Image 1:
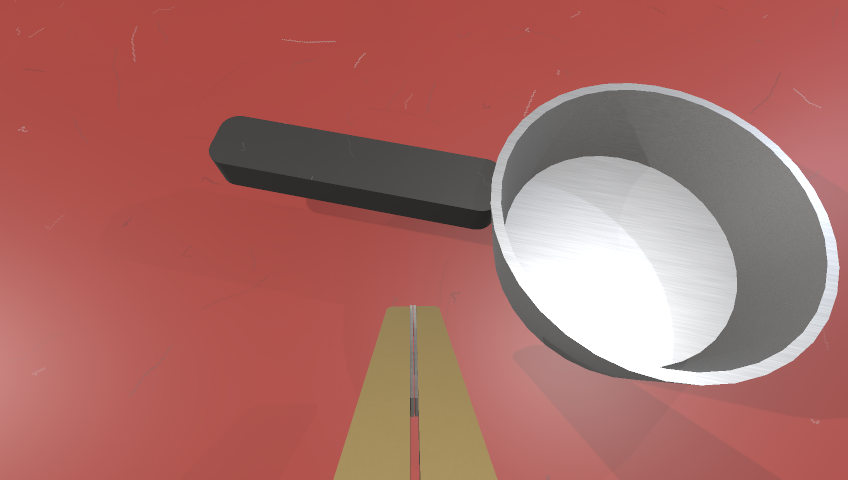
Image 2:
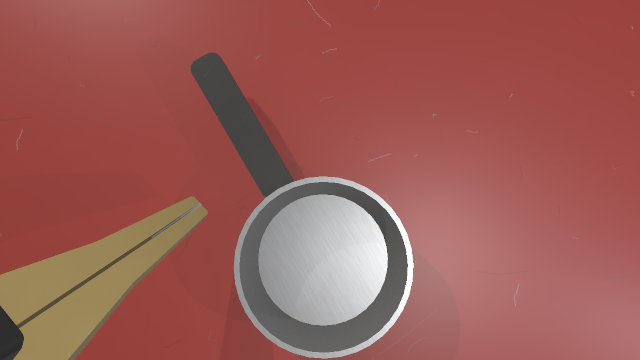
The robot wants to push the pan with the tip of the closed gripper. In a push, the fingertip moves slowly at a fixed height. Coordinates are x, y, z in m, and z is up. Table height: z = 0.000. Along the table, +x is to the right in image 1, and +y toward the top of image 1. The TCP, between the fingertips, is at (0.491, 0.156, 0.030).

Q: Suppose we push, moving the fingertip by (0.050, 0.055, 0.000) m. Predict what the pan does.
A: It slides, and turns clockwise by about 20° (seen from above).

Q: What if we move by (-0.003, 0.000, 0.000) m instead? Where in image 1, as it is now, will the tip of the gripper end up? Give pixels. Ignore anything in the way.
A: (404, 313)

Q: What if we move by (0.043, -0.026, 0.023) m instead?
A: (590, 392)

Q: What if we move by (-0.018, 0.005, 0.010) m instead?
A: (353, 287)

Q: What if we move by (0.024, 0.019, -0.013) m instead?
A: (479, 273)

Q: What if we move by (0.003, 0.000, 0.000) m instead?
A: (422, 313)
